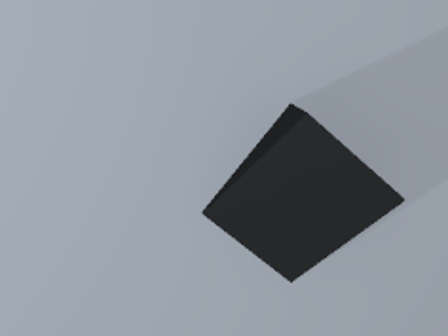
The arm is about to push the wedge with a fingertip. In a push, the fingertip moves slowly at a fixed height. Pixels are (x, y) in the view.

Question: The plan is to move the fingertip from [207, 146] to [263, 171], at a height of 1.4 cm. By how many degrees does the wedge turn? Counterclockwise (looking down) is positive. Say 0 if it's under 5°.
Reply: 0
